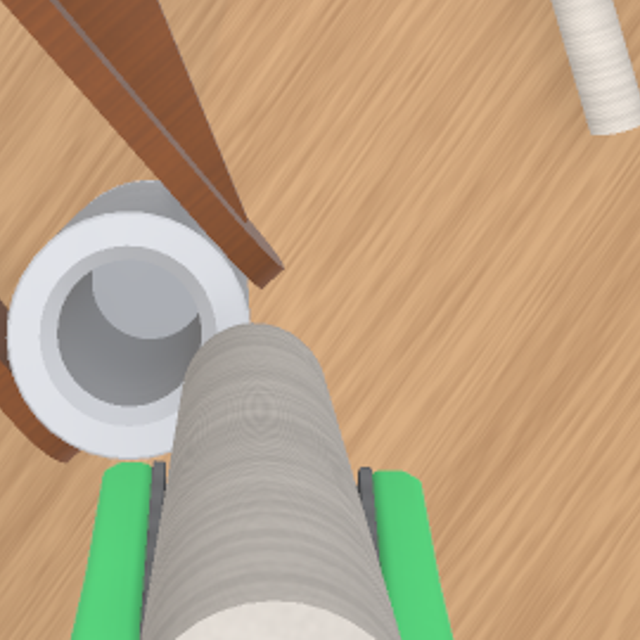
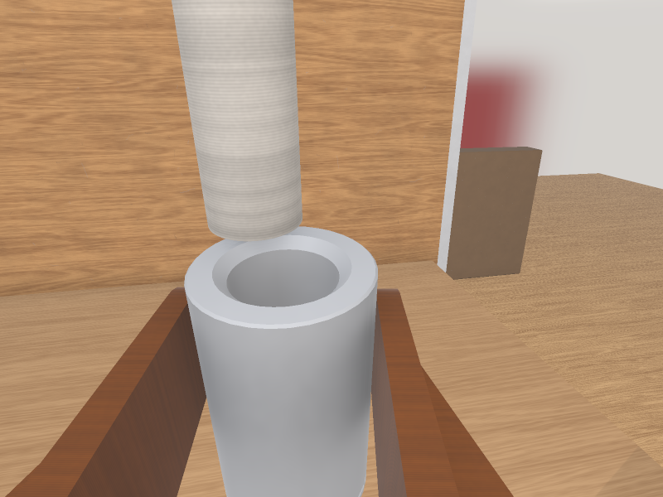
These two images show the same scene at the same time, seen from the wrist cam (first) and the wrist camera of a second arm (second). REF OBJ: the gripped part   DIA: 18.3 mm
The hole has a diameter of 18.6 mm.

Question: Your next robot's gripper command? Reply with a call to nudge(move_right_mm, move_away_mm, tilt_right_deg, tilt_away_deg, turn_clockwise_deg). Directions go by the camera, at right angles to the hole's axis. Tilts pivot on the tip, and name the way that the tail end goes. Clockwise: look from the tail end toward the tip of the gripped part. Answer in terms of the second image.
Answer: nudge(4.1, -17.2, 0, 0, 0)
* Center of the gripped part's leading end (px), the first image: (254, 396)
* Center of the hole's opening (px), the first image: (128, 335)
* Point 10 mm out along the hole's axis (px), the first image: (122, 350)
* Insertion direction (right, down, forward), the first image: [0.03, 0.07, 1.00]
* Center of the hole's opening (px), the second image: (282, 265)
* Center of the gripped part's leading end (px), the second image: (256, 219)
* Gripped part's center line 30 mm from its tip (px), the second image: (239, 52)
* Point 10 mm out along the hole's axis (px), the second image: (279, 209)
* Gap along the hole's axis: 0.9 mm
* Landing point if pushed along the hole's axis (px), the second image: (256, 223)
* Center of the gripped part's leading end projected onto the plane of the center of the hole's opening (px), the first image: (254, 395)
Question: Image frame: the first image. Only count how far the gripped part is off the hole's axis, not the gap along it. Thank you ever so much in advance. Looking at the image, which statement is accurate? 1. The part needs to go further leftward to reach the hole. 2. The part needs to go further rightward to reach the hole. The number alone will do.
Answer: 1
